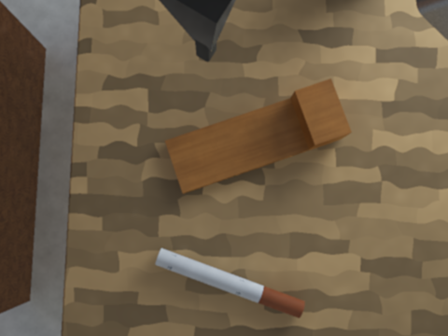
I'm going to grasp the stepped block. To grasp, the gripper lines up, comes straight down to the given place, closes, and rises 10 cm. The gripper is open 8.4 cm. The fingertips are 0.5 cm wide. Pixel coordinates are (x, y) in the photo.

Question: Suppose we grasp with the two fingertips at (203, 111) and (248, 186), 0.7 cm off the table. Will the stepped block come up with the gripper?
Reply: Yes.
